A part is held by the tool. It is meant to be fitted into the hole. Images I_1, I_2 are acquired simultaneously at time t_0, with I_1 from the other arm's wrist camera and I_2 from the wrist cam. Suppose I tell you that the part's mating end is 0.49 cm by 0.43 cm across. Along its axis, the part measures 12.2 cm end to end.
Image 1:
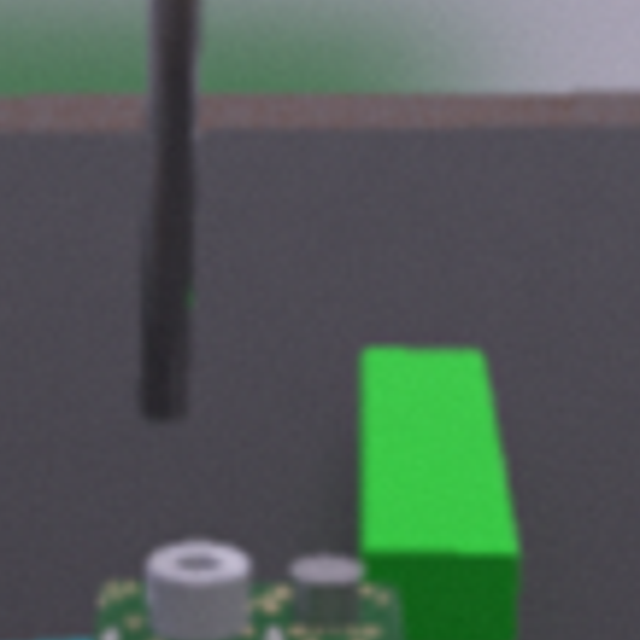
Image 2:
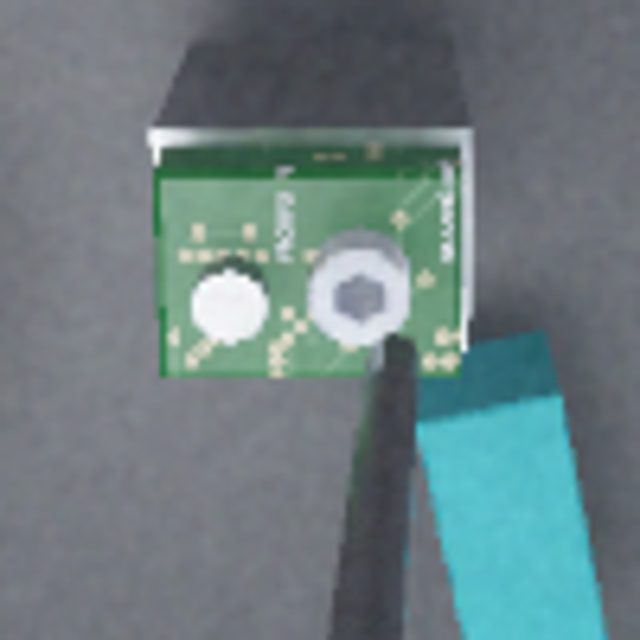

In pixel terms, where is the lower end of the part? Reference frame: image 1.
[163, 416]

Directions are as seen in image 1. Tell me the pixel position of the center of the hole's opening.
[198, 561]

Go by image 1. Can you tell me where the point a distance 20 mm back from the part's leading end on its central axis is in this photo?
[169, 217]

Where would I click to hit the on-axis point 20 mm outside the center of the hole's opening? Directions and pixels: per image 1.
[195, 373]

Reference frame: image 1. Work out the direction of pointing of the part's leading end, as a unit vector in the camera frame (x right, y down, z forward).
[-0.11, 0.90, 0.43]

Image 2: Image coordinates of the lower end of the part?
[394, 354]

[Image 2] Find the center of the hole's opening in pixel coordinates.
[359, 298]

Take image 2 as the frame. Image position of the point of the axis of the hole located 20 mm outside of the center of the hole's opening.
[358, 374]

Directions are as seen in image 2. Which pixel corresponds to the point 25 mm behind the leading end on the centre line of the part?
[383, 466]

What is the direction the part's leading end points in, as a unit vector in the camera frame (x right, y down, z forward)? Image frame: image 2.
[0.07, -0.27, 0.96]

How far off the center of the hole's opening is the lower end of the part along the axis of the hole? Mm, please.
15.6 mm

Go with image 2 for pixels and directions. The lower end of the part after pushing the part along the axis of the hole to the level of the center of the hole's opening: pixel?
[392, 296]

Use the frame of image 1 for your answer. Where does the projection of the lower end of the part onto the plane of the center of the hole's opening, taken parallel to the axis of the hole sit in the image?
[166, 561]

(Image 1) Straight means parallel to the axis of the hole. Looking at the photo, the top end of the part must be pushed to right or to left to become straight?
left

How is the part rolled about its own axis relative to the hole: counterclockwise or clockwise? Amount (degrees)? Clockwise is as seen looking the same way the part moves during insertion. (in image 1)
Unclear from this view: somewhere between 12.0° counterclockwise and 44.0° counterclockwise. A closer look or another angle would help.

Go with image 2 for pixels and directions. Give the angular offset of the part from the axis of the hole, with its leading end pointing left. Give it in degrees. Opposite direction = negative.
-2.7

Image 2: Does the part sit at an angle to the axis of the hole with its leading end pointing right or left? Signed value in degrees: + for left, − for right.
-2.7
